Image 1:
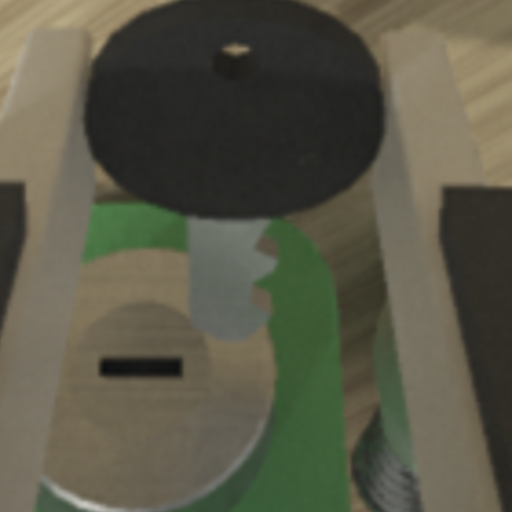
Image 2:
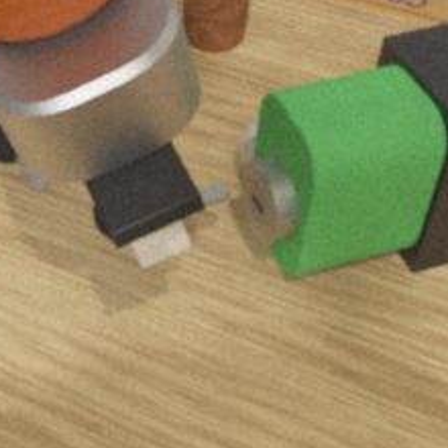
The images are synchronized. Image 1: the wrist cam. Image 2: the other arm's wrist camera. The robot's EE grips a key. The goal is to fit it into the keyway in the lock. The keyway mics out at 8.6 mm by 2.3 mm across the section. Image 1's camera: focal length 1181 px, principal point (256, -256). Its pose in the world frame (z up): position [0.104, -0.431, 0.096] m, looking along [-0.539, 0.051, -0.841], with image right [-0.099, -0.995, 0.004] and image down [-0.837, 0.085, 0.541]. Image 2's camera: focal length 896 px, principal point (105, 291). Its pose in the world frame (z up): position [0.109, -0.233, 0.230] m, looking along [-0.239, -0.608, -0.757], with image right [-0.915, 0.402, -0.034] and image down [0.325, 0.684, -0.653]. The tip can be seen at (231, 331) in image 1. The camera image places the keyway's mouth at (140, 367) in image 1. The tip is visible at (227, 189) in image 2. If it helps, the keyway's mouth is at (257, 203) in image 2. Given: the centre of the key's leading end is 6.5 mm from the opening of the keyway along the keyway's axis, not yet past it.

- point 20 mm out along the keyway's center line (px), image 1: (133, 249)
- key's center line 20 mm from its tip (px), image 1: (233, 205)
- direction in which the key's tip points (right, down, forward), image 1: [-0.02, 0.84, 0.54]
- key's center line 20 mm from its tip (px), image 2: (170, 203)
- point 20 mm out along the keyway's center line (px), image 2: (199, 218)
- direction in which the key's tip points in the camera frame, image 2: [0.96, -0.24, 0.17]
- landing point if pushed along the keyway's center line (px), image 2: (246, 185)
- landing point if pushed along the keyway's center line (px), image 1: (231, 366)
